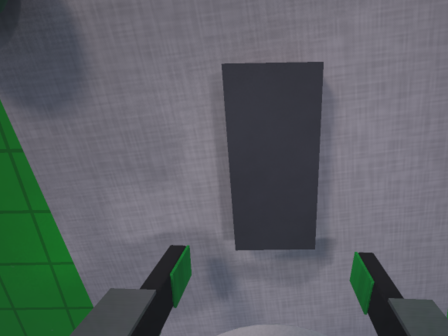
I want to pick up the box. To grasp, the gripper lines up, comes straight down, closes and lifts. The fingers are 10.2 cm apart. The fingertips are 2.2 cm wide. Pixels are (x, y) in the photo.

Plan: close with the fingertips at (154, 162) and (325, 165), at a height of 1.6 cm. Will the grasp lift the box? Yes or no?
Yes
